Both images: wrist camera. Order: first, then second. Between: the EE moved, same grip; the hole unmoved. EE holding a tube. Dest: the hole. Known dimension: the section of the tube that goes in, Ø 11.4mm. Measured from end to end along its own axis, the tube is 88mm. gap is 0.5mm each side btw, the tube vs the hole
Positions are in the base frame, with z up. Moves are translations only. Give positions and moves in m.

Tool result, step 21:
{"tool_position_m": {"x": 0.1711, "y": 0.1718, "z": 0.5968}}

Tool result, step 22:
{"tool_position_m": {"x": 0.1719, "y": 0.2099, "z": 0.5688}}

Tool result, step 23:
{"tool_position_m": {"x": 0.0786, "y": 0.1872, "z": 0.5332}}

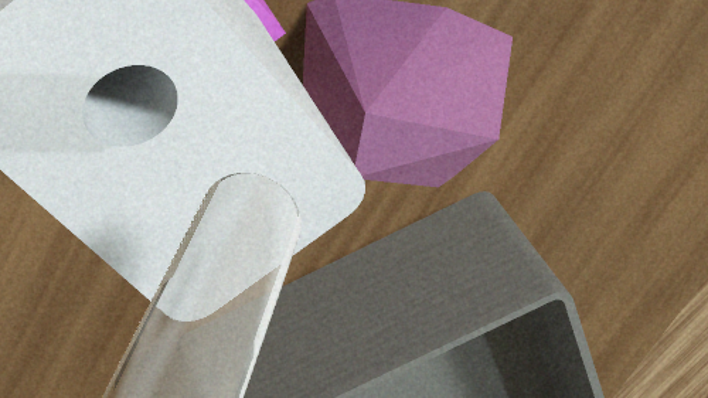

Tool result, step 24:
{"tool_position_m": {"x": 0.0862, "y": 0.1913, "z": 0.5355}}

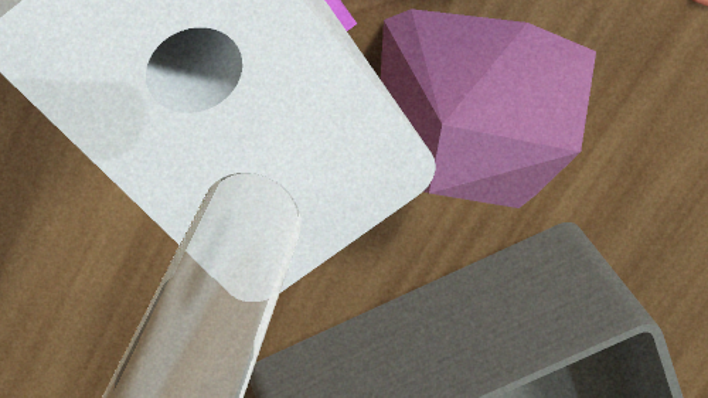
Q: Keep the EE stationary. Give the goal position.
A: {"x": 0.0862, "y": 0.1913, "z": 0.5355}
